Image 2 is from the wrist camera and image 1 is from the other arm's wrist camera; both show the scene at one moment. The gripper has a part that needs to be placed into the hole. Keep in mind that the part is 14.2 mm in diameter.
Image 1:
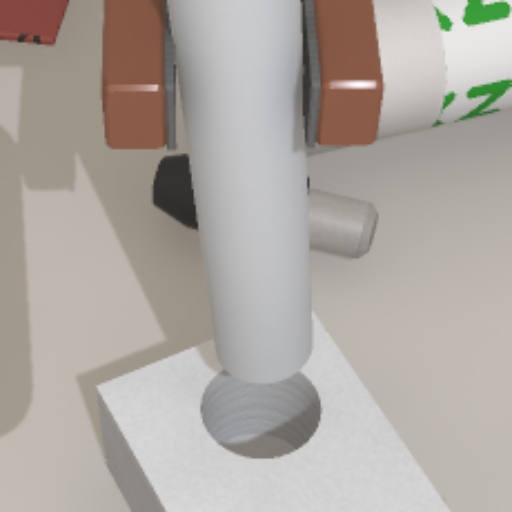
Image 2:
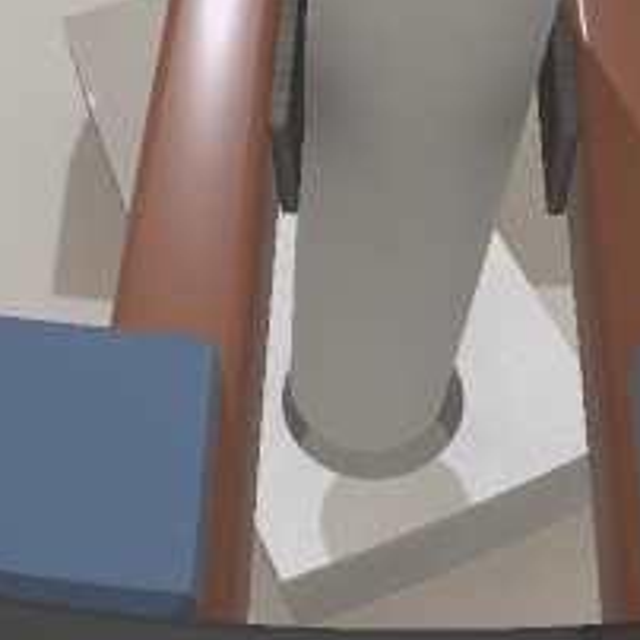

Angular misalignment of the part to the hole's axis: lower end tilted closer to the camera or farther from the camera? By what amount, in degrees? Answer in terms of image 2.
1 degree farther
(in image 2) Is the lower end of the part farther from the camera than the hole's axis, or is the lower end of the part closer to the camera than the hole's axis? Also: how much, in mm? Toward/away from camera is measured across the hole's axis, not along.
3 mm closer
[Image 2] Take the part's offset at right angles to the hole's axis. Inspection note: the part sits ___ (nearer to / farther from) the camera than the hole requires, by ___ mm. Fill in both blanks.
Nearer to, 3 mm
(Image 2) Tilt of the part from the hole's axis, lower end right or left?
Left
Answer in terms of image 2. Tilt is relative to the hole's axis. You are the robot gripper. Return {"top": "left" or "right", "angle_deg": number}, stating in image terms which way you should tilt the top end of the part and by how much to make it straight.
{"top": "left", "angle_deg": 5}
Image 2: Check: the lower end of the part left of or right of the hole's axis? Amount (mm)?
0 mm
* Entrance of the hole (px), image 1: (261, 408)
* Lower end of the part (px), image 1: (263, 344)
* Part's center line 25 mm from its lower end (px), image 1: (253, 224)
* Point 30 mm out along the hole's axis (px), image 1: (269, 277)
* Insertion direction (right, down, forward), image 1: [0.00, 0.51, 0.86]
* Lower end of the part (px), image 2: (367, 381)
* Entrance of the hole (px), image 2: (372, 398)
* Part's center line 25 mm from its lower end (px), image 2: (388, 256)
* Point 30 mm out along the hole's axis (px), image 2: (364, 258)
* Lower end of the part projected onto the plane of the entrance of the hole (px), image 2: (370, 426)
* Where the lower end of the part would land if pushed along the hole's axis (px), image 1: (261, 390)
